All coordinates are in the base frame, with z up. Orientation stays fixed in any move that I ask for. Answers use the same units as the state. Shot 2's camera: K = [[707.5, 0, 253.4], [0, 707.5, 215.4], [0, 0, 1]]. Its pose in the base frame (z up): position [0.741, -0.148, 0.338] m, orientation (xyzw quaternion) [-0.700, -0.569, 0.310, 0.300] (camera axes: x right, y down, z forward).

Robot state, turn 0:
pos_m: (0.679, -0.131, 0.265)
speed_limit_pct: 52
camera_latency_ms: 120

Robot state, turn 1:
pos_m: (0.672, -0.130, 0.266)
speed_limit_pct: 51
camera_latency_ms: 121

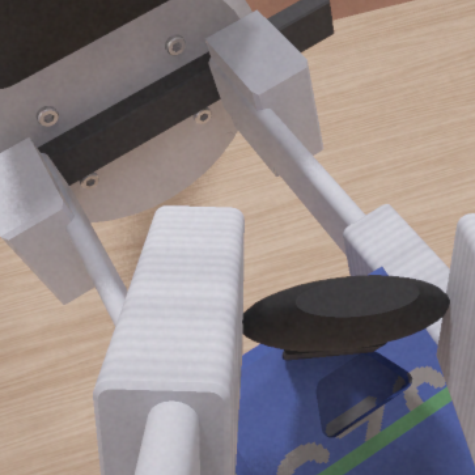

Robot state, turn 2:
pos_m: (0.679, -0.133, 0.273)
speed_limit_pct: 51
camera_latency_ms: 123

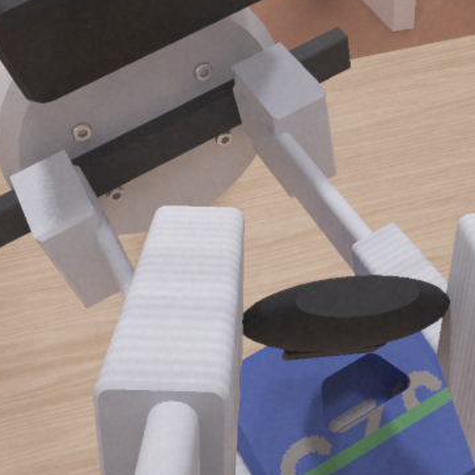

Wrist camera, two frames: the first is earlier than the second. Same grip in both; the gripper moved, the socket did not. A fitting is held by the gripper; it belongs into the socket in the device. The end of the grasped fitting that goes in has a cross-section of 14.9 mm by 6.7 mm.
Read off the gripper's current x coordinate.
0.679
